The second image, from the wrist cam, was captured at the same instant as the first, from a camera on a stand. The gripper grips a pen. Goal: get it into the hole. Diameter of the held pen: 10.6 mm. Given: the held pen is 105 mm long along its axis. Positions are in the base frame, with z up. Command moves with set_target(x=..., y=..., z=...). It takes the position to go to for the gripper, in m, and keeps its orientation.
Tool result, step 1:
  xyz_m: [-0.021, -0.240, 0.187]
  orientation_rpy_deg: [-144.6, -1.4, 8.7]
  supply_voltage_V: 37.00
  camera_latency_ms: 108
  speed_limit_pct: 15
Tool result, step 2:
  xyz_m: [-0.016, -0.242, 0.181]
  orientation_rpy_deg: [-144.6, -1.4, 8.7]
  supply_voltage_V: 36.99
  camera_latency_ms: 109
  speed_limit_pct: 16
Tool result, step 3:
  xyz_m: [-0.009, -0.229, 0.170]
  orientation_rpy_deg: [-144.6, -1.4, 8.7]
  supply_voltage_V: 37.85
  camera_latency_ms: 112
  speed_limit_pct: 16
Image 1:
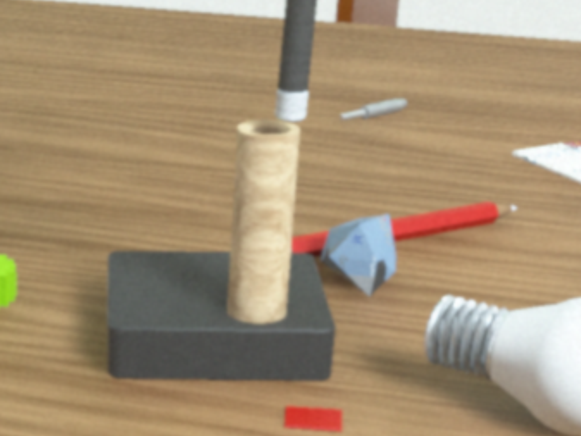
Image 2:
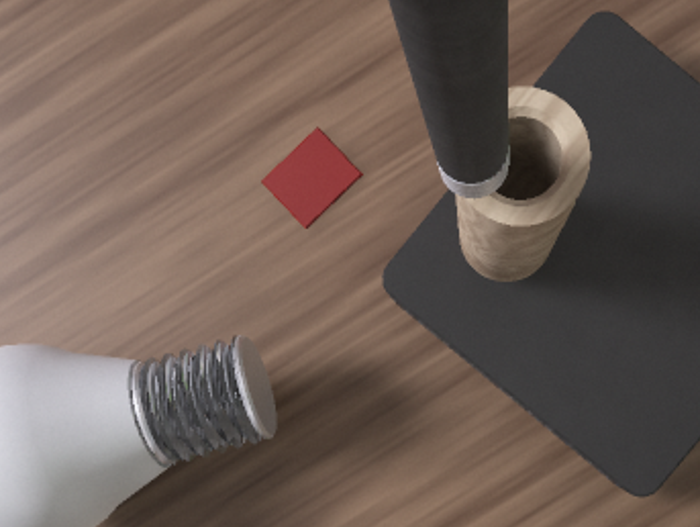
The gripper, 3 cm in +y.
set_target(x=-0.009, y=-0.199, z=0.170)
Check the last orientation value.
[-144.6, -1.4, 8.7]
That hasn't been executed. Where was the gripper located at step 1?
[-0.021, -0.240, 0.187]
